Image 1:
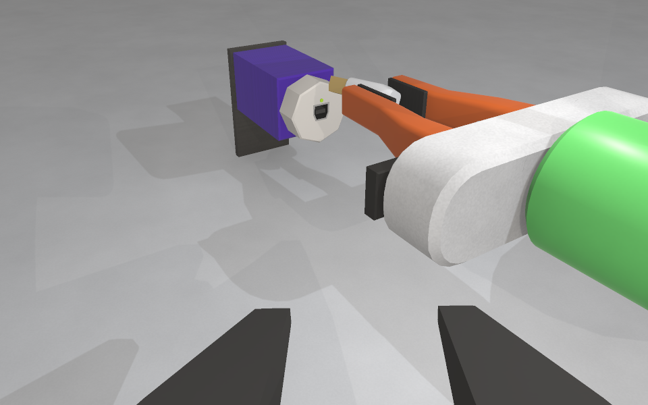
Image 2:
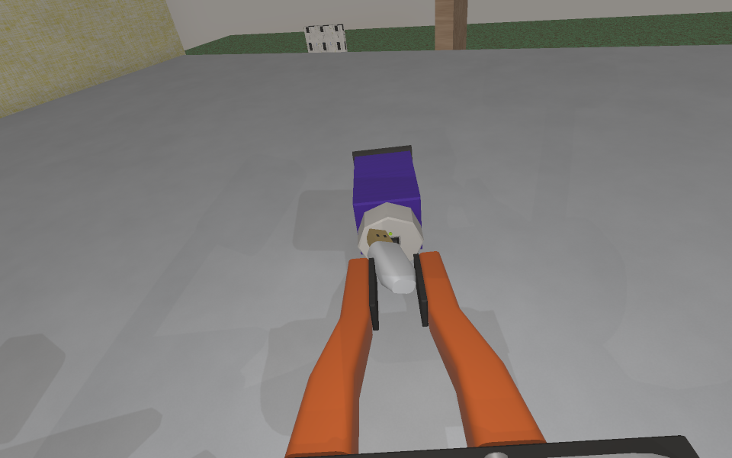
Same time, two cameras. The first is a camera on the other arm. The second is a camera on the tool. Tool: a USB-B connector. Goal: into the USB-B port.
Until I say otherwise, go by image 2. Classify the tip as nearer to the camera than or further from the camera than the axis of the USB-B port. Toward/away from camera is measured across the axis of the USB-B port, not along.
nearer

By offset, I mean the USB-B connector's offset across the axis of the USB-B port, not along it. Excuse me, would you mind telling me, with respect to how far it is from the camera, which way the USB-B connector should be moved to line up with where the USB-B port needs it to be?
Farther from the camera

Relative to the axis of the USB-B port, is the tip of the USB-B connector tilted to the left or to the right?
left

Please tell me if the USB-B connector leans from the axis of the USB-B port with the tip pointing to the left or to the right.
left

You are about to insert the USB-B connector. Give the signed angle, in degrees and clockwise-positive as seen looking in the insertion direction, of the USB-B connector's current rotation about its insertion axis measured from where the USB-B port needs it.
+24°

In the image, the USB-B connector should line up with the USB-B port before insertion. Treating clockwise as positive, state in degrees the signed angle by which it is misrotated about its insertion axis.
+24°

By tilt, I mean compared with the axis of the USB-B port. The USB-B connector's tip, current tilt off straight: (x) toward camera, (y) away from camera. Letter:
y

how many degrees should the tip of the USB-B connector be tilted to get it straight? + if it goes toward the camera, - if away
+4°

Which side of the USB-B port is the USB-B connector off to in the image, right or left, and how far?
Left, 7.7 mm

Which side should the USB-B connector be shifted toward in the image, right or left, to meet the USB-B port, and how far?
Right, 7.7 mm
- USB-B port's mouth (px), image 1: (321, 111)
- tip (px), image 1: (333, 84)
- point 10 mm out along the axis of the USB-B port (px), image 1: (331, 118)
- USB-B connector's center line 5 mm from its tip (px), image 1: (341, 86)
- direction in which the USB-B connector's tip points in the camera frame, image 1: [-0.75, -0.31, 0.58]
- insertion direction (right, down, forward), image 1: [-0.54, -0.45, 0.71]
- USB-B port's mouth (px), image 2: (391, 243)
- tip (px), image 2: (375, 236)
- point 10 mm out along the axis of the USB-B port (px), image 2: (392, 255)
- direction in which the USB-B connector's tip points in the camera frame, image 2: [-0.28, -0.51, 0.81]
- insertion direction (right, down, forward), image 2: [-0.01, -0.60, 0.80]
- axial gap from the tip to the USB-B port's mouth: 21.8 mm
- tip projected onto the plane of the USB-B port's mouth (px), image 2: (373, 208)
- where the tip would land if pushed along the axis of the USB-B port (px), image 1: (310, 72)

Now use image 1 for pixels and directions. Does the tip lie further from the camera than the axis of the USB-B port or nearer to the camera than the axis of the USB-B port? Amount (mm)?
nearer, 18.7 mm

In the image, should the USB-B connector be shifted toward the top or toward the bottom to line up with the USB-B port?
Toward the bottom

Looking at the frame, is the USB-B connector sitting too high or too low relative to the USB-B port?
Too high
